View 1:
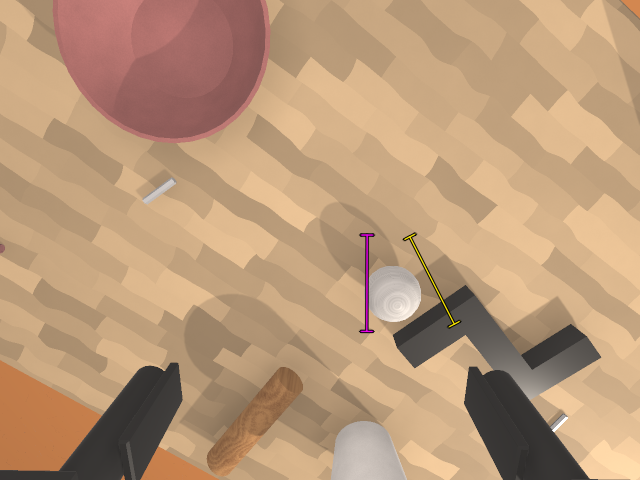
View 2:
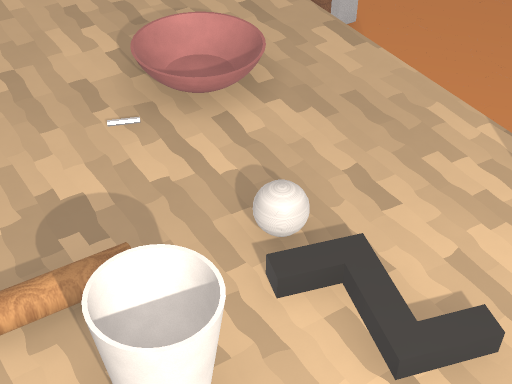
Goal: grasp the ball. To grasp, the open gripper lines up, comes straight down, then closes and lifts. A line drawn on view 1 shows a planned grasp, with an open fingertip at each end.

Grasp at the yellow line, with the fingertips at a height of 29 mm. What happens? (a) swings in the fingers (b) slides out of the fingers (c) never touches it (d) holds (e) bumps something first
c
